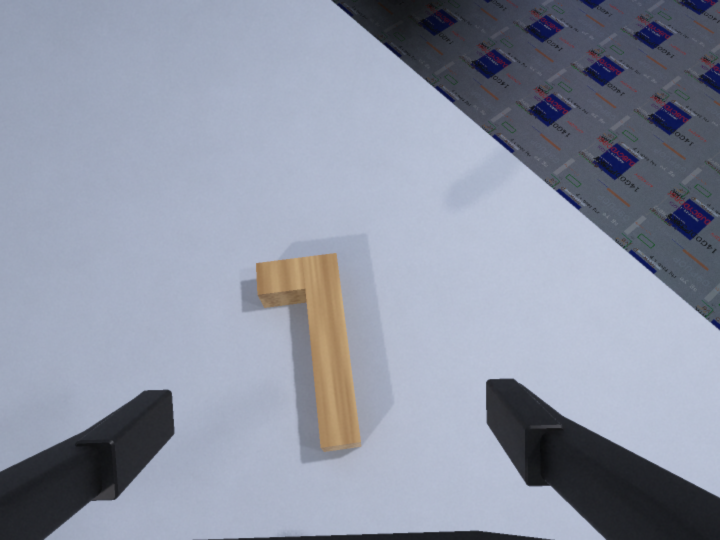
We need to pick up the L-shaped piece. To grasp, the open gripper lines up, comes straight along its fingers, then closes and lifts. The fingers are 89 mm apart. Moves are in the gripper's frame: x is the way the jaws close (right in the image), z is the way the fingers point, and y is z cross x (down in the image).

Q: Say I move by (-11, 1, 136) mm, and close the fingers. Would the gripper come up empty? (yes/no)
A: no
